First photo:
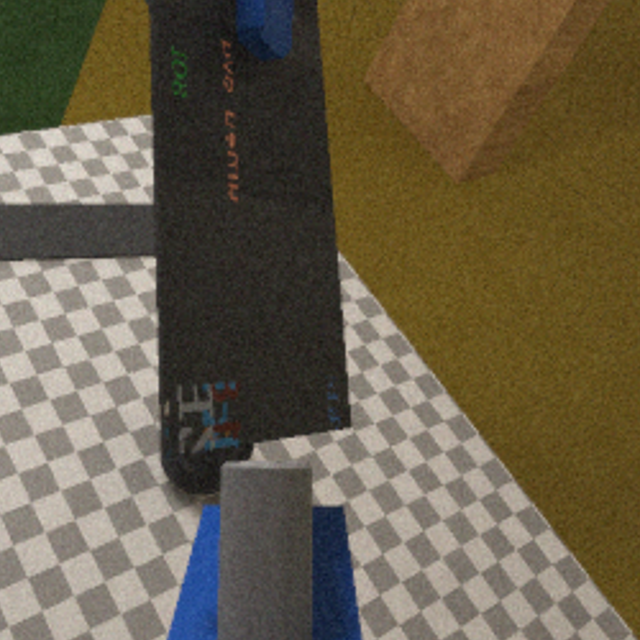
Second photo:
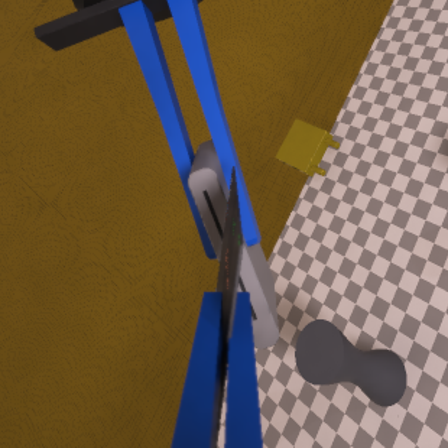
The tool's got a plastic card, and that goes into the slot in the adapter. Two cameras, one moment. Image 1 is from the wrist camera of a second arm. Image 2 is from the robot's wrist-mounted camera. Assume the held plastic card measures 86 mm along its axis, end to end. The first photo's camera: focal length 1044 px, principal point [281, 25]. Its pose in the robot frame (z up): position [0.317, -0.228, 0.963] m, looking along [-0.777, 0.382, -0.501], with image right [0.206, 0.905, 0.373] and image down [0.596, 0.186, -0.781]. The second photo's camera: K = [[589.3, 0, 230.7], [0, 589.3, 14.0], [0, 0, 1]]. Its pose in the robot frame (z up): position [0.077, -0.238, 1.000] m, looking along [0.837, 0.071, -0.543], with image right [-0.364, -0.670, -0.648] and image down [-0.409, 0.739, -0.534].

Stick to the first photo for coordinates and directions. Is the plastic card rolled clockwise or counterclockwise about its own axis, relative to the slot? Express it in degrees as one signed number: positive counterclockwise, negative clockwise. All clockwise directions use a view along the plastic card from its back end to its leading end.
-29

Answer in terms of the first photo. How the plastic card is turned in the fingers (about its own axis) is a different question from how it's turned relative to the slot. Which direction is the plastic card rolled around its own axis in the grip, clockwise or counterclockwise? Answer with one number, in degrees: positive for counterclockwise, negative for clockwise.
-8

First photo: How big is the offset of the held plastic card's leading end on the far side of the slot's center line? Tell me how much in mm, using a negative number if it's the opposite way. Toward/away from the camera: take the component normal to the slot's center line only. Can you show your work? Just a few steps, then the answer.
The first photo: leading end at [269, 440], slot at [278, 461]
The second photo: leading end at [224, 236], slot at [230, 255]
Let g be the gap along the axis, d the offset away from the first photo's camera, and s the offset to the right in the first photo
s ≈ -1.4 mm
In the first photo it looks 2.9 mm out along the axis: 1.0 g = 2.9
In the second photo it looks -6.5 mm out along the axis: 0.42 g + 0.81 d + 0.4 s = -6.5
Solving: g = 2.9 mm, d = -8.8 mm
=> -8.8

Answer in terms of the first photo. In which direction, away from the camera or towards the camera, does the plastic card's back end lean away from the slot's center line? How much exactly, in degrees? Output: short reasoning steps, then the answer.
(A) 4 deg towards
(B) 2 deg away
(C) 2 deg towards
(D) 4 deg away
Leading end at [269, 440]
50 mm back along its center line: [251, 120]
If it were straight, that would be at [272, 124]
The difference has a component of 5.4 px towards the camera
At about 1.76 px/mm, that's 5.4 / 1.76 = 3.1 mm
Its back end leans asin(3.1 / 50) = 4° that way, so its leading end points away from the camera
=> A

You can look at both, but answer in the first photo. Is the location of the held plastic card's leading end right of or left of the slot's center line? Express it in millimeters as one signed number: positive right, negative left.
-1.4

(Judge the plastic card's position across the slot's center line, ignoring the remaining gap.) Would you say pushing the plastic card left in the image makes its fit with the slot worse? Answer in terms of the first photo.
Yes
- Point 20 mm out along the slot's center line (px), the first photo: [279, 330]
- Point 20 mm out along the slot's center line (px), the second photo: [228, 281]
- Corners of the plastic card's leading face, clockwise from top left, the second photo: [232, 169], [234, 170], [216, 304], [214, 304]
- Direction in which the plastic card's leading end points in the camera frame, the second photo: [-0.02, 0.04, 1.00]
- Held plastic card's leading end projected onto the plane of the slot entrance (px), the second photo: [224, 233]
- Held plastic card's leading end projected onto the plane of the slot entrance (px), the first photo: [269, 461]

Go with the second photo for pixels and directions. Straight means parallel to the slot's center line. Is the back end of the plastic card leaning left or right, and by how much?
Right, 2°

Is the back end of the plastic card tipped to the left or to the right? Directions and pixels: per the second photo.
right
